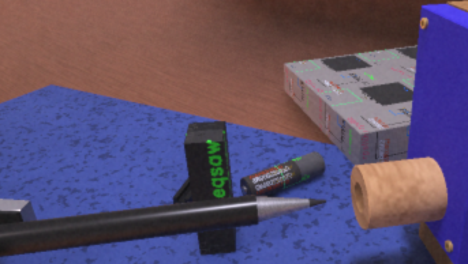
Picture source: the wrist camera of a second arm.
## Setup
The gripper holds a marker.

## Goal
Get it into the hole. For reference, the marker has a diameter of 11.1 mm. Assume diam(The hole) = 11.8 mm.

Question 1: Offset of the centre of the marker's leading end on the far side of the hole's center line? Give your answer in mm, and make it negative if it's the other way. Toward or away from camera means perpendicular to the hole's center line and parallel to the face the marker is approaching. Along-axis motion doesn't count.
0
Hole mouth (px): (359, 197)
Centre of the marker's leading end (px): (325, 201)
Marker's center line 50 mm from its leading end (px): (191, 217)
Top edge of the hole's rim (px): (356, 181)
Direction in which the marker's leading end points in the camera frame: [0.99, -0.10, 0.13]
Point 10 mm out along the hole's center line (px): (333, 200)
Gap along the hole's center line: 13 mm
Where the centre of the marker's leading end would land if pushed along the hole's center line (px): (358, 197)
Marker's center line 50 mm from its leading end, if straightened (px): (191, 217)
